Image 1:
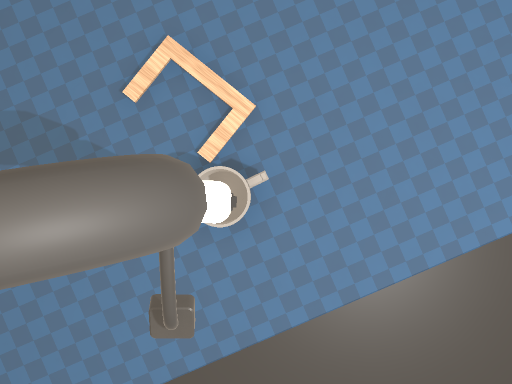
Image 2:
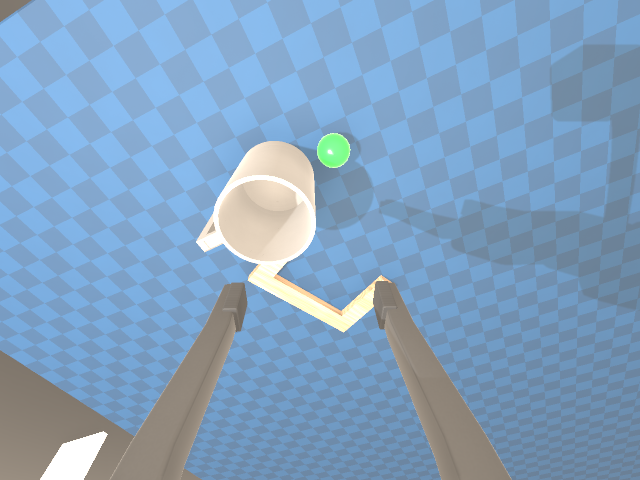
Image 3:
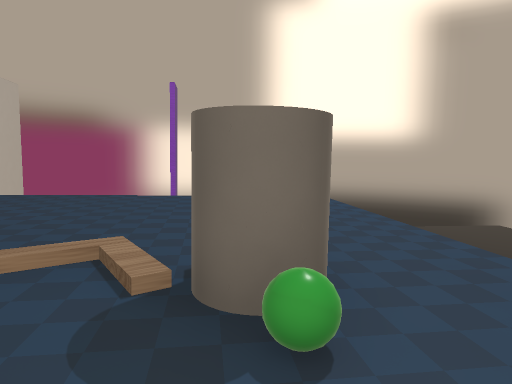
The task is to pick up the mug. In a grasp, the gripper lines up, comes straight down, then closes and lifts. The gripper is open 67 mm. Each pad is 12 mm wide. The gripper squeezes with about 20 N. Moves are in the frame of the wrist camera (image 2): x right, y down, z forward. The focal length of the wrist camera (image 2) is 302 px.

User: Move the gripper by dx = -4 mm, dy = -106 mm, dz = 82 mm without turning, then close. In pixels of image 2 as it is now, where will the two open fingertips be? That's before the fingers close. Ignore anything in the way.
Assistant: (266, 141) and (350, 142)

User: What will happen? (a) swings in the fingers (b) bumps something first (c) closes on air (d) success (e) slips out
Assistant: c
